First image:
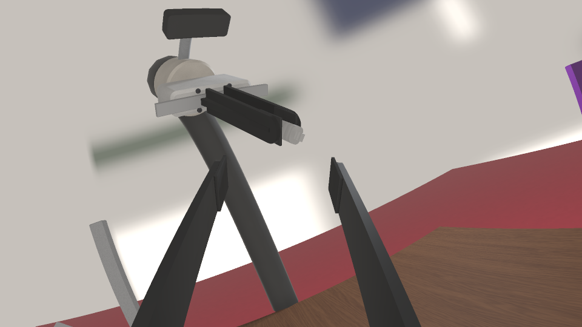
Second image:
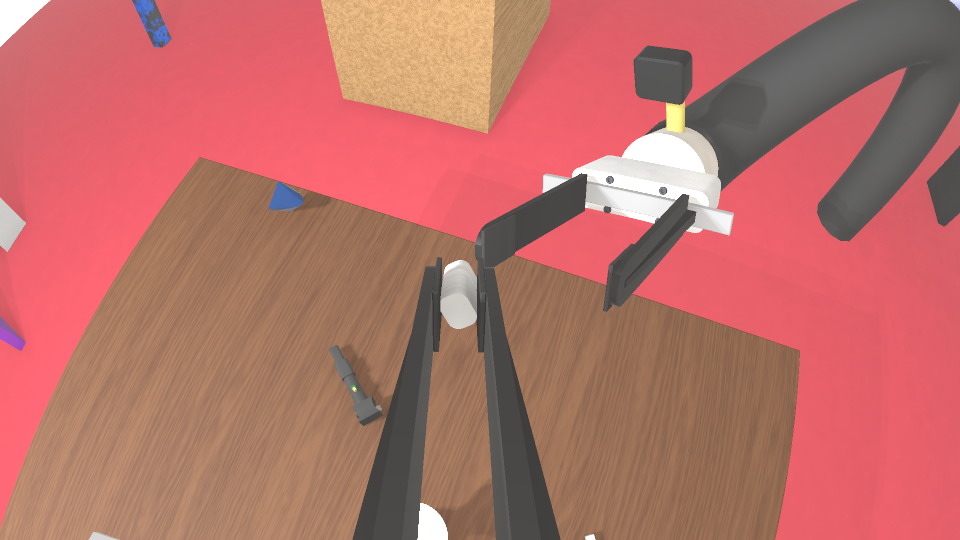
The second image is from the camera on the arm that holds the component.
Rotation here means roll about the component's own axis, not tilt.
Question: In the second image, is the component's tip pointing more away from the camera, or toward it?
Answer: Away

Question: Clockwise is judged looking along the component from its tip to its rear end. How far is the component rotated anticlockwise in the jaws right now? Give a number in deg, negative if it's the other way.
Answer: -28
